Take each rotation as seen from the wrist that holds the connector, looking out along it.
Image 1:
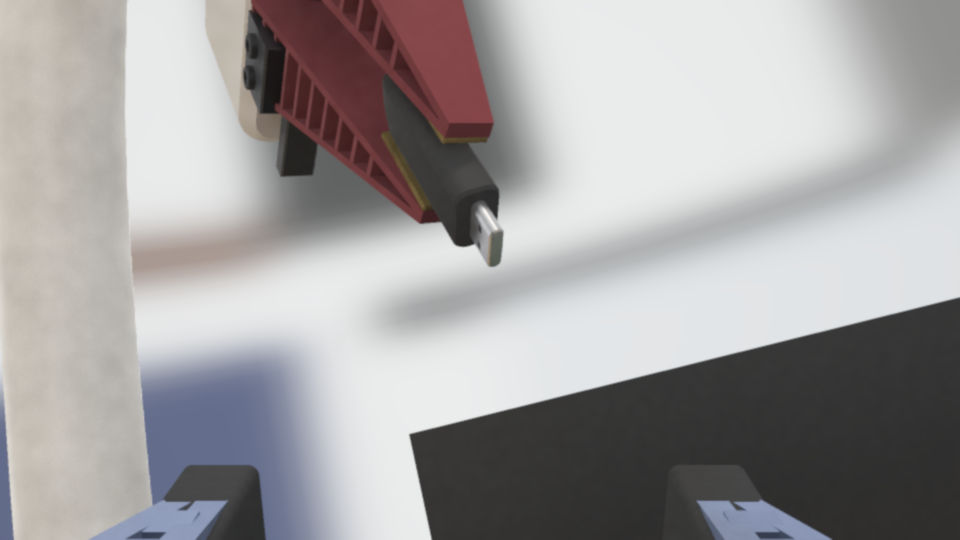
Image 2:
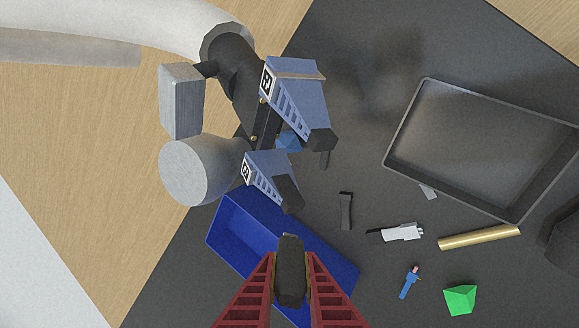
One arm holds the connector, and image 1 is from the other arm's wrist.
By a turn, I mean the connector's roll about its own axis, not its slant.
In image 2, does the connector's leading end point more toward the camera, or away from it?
Away
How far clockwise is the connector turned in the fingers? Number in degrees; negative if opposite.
15
